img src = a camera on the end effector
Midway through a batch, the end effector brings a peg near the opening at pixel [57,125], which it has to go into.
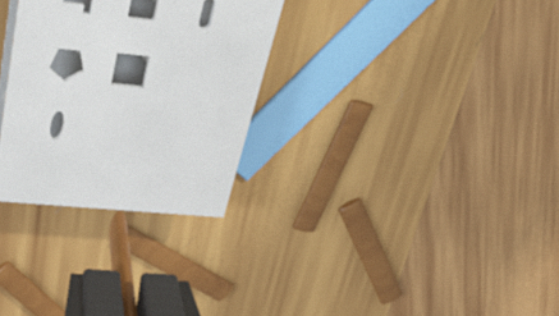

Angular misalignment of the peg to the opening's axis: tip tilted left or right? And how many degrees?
right, 7°
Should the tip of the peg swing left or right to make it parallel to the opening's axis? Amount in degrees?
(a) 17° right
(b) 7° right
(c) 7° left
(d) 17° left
c
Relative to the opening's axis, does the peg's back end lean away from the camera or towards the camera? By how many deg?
towards, 4°
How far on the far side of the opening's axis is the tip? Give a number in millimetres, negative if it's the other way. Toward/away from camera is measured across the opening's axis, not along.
-13.3
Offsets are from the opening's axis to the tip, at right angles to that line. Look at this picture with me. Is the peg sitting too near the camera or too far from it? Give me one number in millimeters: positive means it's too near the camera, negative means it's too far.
+13.3 mm
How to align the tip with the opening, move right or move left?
left
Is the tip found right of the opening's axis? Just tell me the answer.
yes
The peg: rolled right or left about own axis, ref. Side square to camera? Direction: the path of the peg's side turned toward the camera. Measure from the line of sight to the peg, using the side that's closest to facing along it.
right
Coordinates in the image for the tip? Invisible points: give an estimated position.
(117, 228)
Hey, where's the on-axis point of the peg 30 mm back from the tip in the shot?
(125, 308)
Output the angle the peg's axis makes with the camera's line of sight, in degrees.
30°
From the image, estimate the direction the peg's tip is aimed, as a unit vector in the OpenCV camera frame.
[0.01, -0.47, 0.88]
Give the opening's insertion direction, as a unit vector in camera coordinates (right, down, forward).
[-0.13, -0.48, 0.86]
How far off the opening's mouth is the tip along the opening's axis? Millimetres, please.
87.9 mm
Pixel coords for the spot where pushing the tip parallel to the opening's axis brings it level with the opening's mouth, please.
(63, 82)
